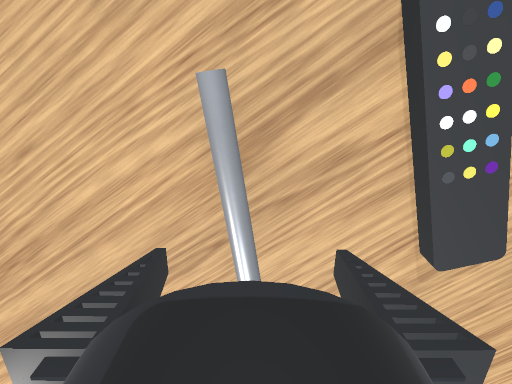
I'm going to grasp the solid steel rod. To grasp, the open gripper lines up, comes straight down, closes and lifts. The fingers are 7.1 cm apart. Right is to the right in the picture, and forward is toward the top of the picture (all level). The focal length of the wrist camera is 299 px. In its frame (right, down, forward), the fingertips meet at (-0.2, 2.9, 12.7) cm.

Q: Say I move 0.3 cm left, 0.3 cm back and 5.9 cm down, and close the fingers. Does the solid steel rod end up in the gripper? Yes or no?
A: No
